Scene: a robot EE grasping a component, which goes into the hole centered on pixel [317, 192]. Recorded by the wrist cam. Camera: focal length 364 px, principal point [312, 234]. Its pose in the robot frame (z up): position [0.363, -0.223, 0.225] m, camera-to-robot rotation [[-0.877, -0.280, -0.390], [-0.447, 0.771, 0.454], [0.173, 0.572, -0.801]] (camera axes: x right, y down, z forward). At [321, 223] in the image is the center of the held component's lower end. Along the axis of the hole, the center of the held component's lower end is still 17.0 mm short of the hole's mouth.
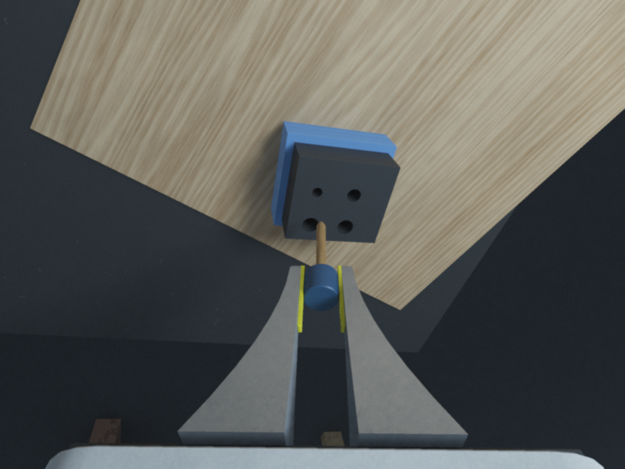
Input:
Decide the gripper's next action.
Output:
Swing the component's rear end 10 degrees right and 4 degrees away from the camera, pivoting on its leading end. Shift the component 4.0 mm right and 9.5 mm toward the camera. Then slide it straight in.
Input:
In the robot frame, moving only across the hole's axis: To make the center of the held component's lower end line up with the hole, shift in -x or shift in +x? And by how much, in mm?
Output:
3.8 mm +x
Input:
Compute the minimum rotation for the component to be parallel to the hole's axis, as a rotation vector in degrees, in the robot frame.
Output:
[5, -10, 0]
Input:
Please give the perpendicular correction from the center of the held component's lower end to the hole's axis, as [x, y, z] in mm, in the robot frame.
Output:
[3.8, -9.6, 0.0]
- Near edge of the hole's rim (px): [315, 188]
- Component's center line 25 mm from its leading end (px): [321, 251]
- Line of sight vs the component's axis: 33 degrees
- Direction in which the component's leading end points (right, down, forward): [0.02, -0.58, 0.82]
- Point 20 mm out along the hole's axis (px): [324, 210]
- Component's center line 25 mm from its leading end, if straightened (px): [330, 251]
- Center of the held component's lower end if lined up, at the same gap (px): [323, 207]
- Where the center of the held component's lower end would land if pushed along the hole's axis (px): [315, 207]
